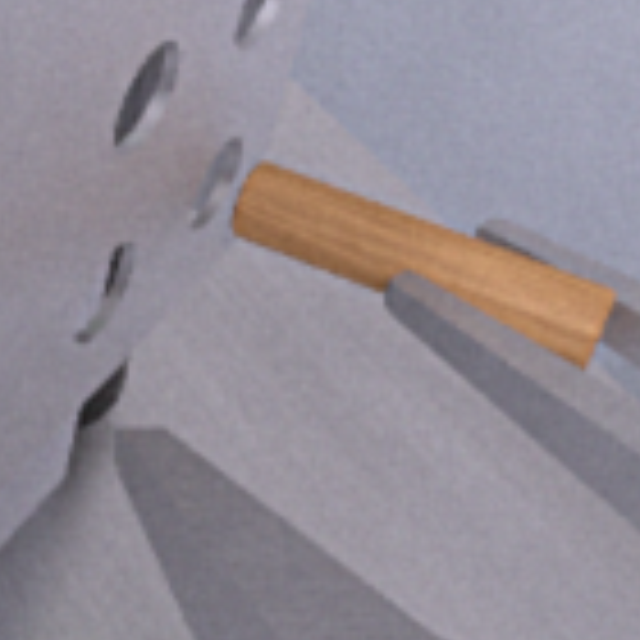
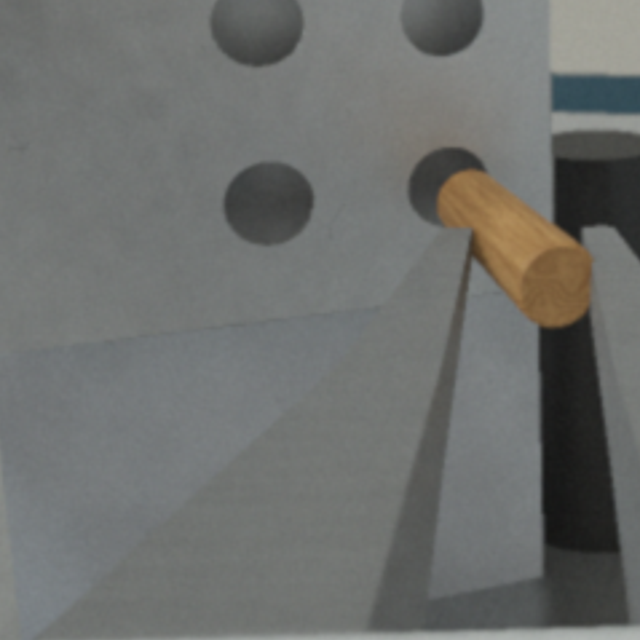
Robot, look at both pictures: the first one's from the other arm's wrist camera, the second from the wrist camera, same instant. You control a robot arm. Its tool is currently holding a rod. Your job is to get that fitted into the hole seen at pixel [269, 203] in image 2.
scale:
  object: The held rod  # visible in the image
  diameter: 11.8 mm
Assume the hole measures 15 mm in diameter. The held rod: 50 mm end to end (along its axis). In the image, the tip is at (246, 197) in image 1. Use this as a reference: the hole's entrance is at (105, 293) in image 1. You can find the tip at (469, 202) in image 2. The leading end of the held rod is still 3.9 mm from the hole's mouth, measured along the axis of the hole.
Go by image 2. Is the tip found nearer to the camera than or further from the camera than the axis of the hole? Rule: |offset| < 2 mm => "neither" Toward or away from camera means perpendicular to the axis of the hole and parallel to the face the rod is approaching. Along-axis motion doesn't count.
Further
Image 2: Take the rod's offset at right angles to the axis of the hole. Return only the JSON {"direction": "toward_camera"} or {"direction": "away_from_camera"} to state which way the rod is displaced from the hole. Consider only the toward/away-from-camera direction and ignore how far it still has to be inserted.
{"direction": "away_from_camera"}
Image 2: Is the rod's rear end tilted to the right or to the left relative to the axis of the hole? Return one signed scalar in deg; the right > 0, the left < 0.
+4
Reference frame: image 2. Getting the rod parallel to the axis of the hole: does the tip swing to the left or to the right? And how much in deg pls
4° right
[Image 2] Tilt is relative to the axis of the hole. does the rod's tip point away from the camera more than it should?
yes
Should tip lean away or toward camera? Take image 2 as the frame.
toward
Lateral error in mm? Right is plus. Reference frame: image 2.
32 mm
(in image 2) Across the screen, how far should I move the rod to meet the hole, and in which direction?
32 mm to the left
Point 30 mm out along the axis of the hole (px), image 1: (314, 403)
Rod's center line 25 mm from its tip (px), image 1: (414, 261)
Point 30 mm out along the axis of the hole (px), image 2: (269, 262)
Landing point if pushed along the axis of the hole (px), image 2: (465, 195)
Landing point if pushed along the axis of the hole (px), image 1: (222, 185)
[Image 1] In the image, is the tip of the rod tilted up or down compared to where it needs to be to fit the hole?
down
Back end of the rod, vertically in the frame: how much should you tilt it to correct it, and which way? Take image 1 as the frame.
5°, down
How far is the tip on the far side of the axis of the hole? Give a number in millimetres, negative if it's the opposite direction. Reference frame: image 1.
+27
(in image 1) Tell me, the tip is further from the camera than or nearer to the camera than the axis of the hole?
Further
